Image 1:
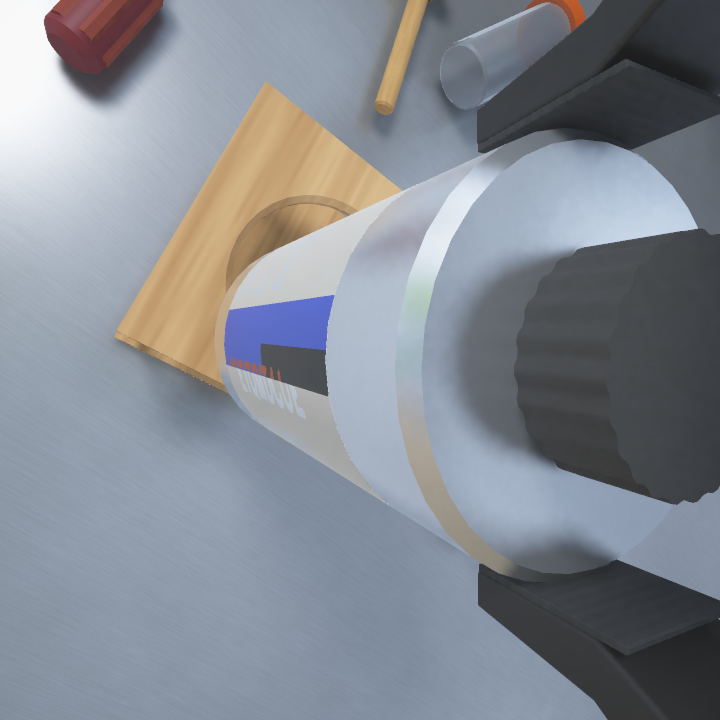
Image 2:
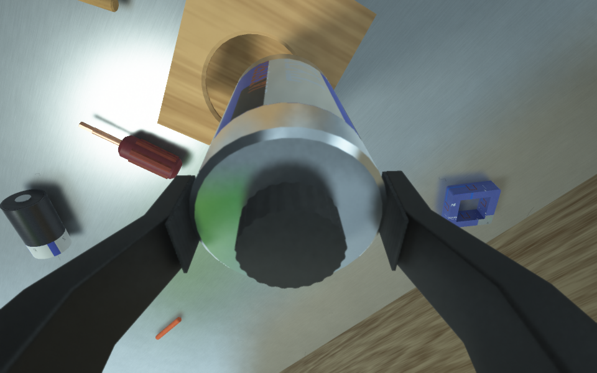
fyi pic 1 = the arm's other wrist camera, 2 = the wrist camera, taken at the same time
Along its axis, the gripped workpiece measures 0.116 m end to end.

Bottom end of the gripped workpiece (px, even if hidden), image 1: [309, 341]
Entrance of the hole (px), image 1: [321, 291]
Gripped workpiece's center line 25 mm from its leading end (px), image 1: [343, 343]
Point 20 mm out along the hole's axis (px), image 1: [347, 283]
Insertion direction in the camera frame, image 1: [-0.45, 0.00, 0.89]
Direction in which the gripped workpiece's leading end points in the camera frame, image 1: [-0.45, -0.06, 0.89]
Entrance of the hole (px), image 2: [255, 90]
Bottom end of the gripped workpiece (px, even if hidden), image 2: [283, 107]
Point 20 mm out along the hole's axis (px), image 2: [250, 100]
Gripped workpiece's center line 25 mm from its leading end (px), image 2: [284, 123]
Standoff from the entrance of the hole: 9 mm
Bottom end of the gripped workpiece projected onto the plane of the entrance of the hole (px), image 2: [284, 102]
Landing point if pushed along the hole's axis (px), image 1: [299, 342]
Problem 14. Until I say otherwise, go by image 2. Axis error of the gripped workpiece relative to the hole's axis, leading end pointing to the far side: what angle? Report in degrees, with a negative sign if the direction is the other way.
+1
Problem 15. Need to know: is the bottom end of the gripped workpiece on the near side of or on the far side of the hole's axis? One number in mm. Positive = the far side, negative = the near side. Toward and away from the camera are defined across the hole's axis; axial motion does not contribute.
+2
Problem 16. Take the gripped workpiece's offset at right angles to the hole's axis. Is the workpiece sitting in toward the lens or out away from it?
out
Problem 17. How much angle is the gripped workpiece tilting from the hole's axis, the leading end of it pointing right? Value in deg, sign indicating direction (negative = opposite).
-3
